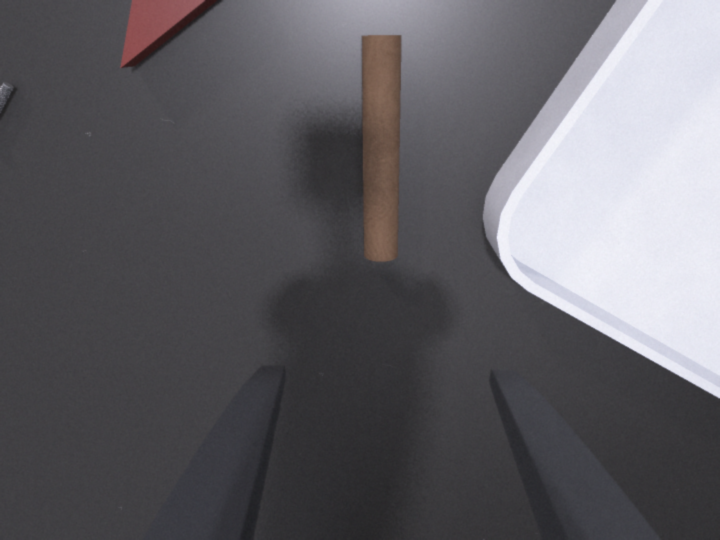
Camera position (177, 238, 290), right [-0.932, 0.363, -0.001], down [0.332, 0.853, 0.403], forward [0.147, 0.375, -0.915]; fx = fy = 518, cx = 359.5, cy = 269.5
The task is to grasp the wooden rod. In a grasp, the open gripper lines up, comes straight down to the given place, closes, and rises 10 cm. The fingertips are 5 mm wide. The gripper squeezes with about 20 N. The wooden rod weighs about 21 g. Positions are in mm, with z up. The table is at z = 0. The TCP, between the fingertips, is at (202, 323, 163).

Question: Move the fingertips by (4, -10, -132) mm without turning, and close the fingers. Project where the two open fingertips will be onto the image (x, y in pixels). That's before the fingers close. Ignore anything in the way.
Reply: (303, 210) and (419, 213)

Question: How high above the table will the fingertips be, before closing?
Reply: 31 mm

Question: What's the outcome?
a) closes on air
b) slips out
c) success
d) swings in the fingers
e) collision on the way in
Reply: a
